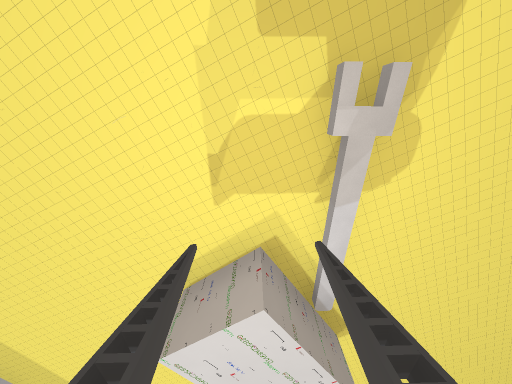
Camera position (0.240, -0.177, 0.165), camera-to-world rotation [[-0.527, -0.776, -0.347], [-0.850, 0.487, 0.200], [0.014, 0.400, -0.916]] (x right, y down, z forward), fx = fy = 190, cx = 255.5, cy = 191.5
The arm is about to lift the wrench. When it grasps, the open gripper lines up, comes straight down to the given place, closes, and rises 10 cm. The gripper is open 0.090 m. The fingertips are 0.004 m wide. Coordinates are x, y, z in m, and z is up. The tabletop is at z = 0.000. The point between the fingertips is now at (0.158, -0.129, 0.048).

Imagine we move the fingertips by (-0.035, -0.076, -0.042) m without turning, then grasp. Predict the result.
It's held firmly, and lifts cleanly.

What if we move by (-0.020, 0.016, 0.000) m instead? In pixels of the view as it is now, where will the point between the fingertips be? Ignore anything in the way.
(252, 270)

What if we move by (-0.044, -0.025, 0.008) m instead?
(314, 276)

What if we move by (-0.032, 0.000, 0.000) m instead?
(276, 271)

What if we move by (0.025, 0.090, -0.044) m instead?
(168, 237)

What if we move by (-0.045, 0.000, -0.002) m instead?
(283, 278)

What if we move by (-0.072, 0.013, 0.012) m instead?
(288, 317)
